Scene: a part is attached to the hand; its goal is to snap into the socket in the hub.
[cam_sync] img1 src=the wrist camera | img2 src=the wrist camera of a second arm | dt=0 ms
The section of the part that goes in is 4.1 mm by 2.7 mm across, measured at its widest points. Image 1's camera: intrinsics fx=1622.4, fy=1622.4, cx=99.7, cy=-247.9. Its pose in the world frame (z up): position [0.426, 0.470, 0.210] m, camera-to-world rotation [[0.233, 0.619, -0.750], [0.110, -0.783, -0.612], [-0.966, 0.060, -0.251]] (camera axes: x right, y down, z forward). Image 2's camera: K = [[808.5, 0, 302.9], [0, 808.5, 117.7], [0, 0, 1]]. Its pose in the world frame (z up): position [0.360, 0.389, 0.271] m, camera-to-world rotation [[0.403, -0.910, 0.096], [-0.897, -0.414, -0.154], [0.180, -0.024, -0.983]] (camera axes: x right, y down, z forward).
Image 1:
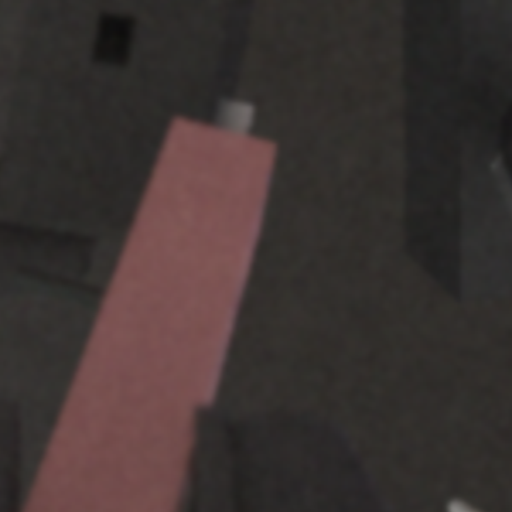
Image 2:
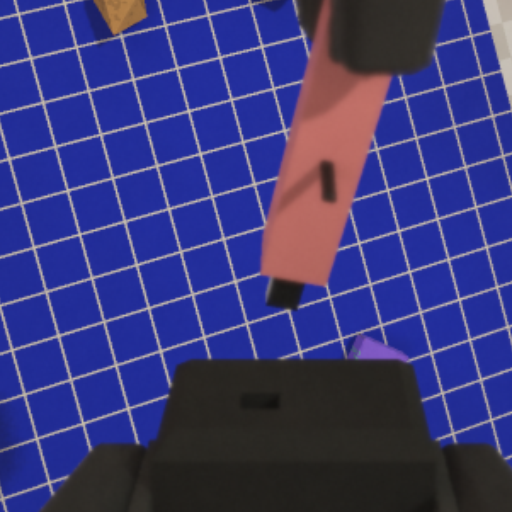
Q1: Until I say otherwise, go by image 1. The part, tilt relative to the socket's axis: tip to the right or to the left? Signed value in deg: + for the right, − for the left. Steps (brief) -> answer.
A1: Tip at [234, 122]
30 mm back along its center line: [147, 386]
If it were straight, that would be at [263, 321]
The difference has a component of 119.3 px to the left
At about 15.45 px/mm, that's 119.3 / 15.45 = 7.7 mm
Its rear end leans asin(7.7 / 30) = 15° that way, so its tip points to the right
Final answer: 15

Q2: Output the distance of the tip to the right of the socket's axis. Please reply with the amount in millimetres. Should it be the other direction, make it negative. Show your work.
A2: Tip at [234, 122], socket at [114, 39]
Gap along the axis ≈ 7.4 mm
Pushed straight in, it lands at [229, 85]
Its miss has a component of 111.9 px to the right
Scale that way ≈ 11.59 px/mm
Offset = 111.9 / 11.59 = 9.7 mm
Final answer: 9.7

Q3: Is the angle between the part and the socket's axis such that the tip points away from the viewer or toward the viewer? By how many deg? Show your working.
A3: Tip at [234, 122]
30 mm back along its center line: [147, 386]
If it were straight, that would be at [263, 321]
The difference has a component of 72.4 px away from the viewer
At about 13.97 px/mm, that's 72.4 / 13.97 = 5.2 mm
Its rear end leans asin(5.2 / 30) = 10° that way, so its tip points toward the viewer
Final answer: Toward, 10 degrees

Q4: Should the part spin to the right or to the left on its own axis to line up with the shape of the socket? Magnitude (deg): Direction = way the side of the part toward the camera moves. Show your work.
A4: Across its tip, its midline runs from [218, 118] to [250, 126]
Matched to the socket, that would run from [218, 117] to [250, 126]
So it's rolled about 2° to the left
Final answer: Right, 2 degrees

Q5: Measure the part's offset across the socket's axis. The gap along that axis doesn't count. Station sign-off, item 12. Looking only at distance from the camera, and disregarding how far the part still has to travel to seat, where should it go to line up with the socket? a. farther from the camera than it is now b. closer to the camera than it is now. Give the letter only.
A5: b

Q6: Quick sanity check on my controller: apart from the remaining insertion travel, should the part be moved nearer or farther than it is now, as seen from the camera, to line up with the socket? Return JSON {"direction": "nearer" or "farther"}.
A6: {"direction": "nearer"}
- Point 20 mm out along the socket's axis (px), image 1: [111, 141]
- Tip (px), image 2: [281, 301]
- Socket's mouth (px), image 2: [260, 400]
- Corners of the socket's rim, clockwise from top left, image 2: [241, 392], [280, 392], [279, 409], [239, 409]
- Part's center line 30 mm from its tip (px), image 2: [339, 98]
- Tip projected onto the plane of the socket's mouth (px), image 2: [281, 353]
